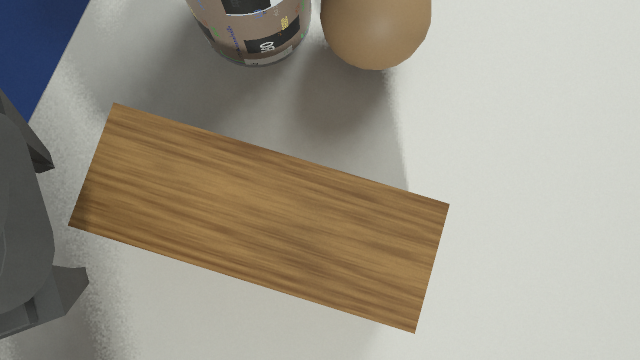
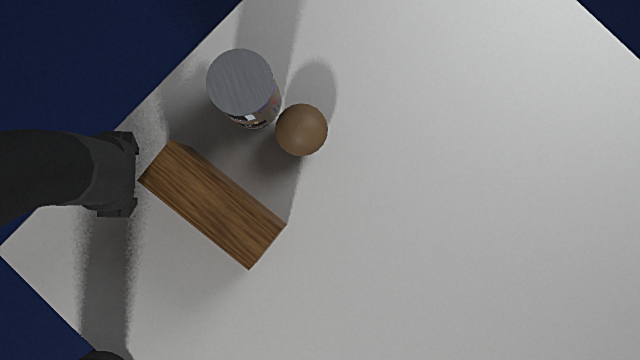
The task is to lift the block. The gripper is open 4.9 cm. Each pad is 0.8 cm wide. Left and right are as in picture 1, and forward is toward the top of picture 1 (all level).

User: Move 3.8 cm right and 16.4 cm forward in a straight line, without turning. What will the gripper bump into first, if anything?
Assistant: The block
